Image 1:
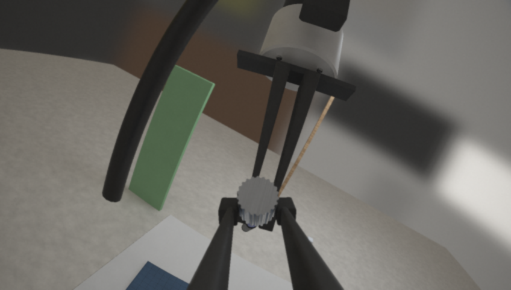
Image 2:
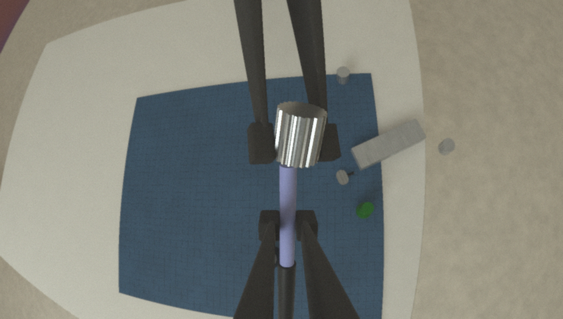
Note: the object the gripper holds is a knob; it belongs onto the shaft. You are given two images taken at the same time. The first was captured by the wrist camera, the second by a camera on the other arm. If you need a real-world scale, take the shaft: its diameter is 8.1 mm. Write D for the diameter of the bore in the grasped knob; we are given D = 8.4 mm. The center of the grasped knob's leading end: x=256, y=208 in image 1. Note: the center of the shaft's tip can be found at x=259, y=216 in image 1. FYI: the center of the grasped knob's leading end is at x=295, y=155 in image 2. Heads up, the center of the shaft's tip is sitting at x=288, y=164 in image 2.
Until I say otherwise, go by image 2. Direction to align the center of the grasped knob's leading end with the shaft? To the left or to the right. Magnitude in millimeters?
left, 3.0 mm
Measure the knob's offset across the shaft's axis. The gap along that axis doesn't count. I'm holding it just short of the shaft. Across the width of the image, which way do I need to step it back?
To the left.
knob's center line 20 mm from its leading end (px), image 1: x=257, y=196
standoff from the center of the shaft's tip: 5.6 mm
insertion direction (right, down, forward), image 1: [-0.08, 0.36, 0.93]
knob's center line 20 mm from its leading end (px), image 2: x=301, y=113
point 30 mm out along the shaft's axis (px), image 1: x=265, y=210
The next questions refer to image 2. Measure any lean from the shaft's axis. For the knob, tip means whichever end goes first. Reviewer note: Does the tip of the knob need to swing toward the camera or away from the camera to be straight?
The tip needs to swing 9° toward the camera.
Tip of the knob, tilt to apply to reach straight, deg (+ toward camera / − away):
9°
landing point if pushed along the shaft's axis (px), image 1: x=255, y=209
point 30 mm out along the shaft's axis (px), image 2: x=288, y=100
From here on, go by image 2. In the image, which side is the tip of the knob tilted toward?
Left
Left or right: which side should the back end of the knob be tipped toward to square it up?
Left
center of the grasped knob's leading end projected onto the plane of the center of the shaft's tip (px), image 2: x=294, y=167
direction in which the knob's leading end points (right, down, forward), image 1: [-0.01, 0.53, 0.85]
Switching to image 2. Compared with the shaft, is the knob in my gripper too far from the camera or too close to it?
It's too close to the camera.
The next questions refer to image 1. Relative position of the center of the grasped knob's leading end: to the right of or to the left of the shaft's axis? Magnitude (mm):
left, 1.9 mm
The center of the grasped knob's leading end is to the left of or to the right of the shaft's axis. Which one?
left
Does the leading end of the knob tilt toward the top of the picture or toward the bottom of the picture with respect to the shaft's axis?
down
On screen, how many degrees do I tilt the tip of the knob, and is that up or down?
11°, up
